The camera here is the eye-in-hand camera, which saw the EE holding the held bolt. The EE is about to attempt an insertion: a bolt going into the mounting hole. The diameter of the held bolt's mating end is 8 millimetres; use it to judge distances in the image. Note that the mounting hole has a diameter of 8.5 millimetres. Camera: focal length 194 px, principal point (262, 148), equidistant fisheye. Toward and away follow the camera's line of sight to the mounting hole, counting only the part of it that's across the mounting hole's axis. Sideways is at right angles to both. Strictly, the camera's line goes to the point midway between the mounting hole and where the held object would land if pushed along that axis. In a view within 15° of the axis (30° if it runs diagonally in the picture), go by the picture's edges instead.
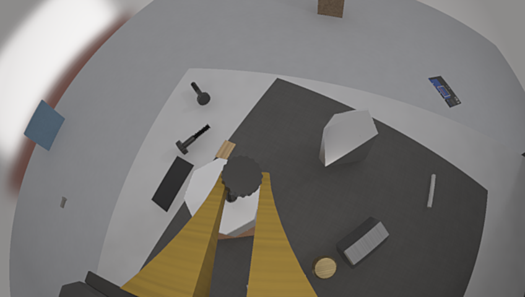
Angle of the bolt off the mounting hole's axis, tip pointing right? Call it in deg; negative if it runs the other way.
-12

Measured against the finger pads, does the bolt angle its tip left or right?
left

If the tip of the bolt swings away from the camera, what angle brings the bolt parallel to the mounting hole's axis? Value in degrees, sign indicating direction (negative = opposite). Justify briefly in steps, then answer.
Tip at (231, 196)
30 mm back along its center line: (237, 184)
If it were straight, that would be at (223, 183)
The difference has a component of 6.8 px towards the camera
At about 1.78 px/mm, that's 6.8 / 1.78 = 3.8 mm
Its tail end leans asin(3.8 / 30) = 7° that way, so its tip points away from the camera
=> -7

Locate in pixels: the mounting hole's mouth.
(231, 196)

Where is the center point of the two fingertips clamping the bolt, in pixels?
(245, 174)

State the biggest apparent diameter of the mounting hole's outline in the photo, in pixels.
12

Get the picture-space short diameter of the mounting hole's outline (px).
12

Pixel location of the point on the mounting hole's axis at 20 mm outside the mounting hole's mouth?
(226, 189)

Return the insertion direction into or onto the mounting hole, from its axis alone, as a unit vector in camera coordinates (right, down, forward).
[-0.02, 0.46, 0.89]

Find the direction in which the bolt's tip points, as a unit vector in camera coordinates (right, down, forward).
[-0.26, 0.44, 0.86]

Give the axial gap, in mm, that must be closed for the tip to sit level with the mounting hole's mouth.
Unclear from this far: about 0 to 6 mm. A closer look would settle it.

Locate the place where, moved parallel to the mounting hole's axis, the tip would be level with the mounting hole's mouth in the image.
(231, 196)
